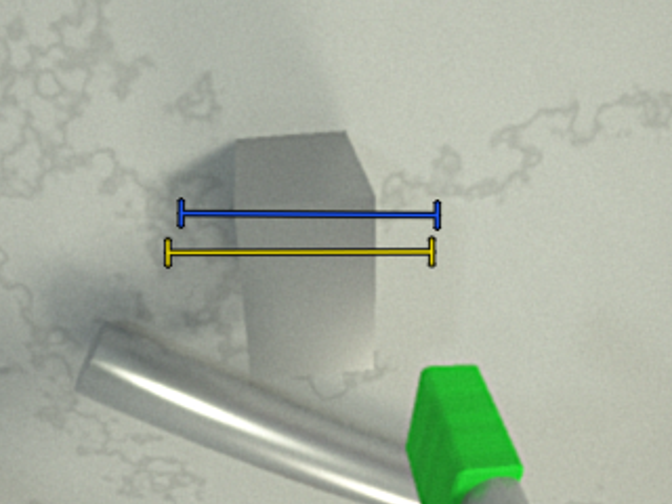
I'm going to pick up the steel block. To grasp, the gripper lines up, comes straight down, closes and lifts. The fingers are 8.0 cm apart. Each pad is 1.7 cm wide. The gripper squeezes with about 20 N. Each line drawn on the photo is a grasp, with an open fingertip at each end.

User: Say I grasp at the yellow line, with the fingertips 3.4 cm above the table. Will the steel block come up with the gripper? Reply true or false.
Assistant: true
